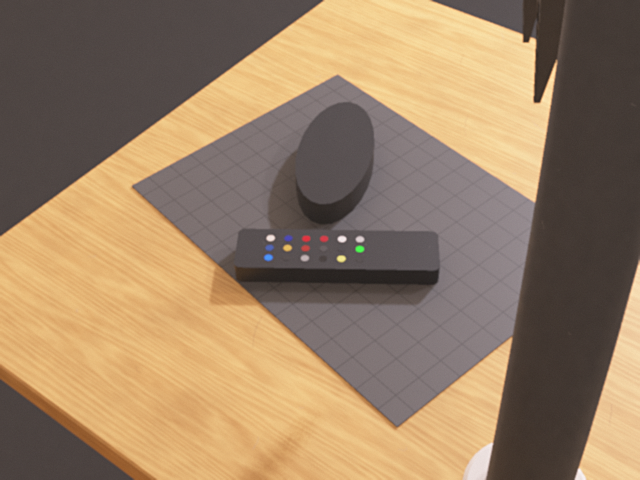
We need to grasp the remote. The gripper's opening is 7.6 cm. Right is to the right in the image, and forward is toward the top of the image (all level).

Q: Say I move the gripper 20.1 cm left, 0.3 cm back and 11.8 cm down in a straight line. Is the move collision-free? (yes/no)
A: yes
